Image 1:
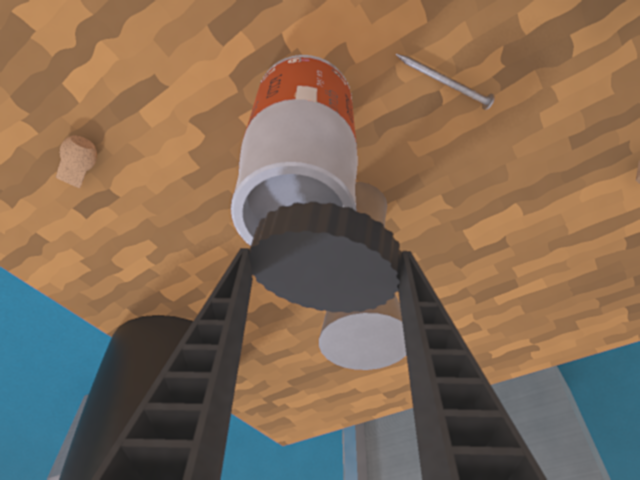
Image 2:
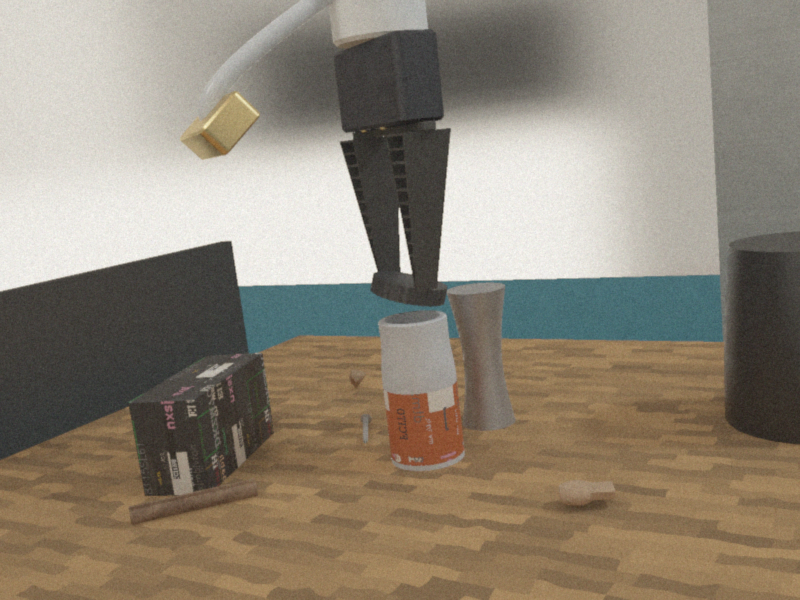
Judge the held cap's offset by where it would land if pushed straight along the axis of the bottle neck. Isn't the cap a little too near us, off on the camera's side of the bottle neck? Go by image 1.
No
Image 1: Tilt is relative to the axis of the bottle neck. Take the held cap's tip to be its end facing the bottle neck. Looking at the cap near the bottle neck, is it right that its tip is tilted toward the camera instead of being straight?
Yes
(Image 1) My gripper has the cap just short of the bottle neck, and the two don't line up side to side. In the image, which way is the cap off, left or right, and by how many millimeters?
Right, 14 mm
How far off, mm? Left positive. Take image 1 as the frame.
-14 mm
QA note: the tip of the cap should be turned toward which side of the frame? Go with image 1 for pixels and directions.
Left
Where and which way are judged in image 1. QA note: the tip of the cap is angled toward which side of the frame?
Right
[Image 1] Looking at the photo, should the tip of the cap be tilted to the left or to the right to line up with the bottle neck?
To the left.
